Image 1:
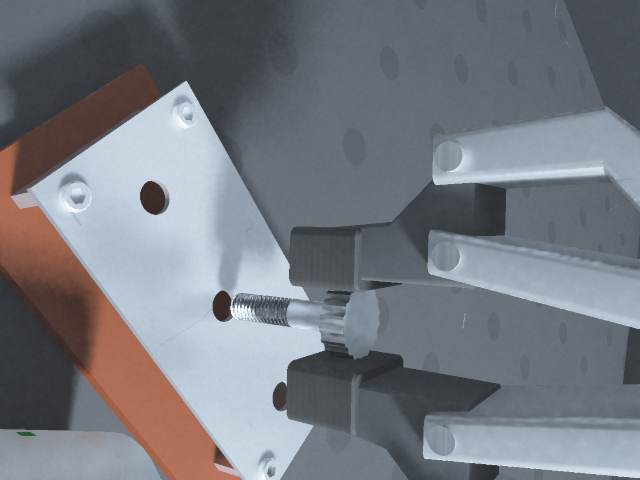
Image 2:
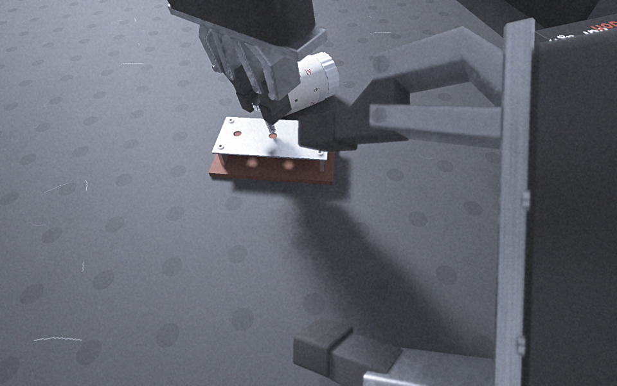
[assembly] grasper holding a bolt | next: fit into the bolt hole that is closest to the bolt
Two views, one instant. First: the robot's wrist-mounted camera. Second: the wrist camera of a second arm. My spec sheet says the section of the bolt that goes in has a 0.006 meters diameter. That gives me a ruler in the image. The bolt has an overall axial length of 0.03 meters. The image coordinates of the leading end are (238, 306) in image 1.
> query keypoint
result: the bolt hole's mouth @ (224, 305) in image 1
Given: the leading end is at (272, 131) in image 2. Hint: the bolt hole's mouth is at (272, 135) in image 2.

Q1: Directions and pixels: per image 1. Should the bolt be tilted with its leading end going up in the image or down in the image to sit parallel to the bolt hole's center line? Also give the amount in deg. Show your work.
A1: Leading end at (238, 306)
30 mm back along its center line: (360, 321)
If it were straight, that would be at (348, 310)
The difference has a component of 10.5 px down in the image
At about 5.4 px/mm, that's 10.5 / 5.4 = 1.9 mm
Its back end leans asin(1.9 / 30) = 4° that way, so its leading end points up in the image
Answer: Down, 4°

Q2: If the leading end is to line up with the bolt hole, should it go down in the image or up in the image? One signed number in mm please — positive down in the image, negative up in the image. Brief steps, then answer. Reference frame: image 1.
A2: Leading end at (238, 306), bolt hole at (224, 305)
Gap along the axis ≈ 4.8 mm
Pushed straight in, it lands at (224, 305)
Its miss has a component of 0.3 px up in the image
Scale that way ≈ 4.53 px/mm
Offset = 0.3 / 4.53 = 0.1 mm
Answer: 0.1

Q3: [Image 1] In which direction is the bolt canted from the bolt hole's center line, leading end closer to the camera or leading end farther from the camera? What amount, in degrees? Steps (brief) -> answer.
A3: If it were straight, the bolt would be seen about 42° from end-on
It's seen about 50° from end-on
Its back end leans 50 - 42 = 8° farther from the camera, so its leading end points closer to the camera
Answer: Closer, 8°

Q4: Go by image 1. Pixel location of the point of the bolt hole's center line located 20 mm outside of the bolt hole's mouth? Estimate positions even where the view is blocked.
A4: (290, 308)

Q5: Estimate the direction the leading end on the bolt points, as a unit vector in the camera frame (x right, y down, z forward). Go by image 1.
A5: [-0.83, -0.03, 0.56]

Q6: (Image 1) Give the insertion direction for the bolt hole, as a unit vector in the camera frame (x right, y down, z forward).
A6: [-0.75, 0.06, 0.66]

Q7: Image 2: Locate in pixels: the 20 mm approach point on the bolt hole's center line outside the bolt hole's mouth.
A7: (270, 115)

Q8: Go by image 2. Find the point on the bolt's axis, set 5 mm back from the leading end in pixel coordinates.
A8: (270, 126)

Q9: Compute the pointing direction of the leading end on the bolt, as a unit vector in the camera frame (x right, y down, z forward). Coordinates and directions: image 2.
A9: [0.17, 0.57, 0.80]

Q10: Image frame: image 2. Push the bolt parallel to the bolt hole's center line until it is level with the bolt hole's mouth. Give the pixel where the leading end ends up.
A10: (273, 135)
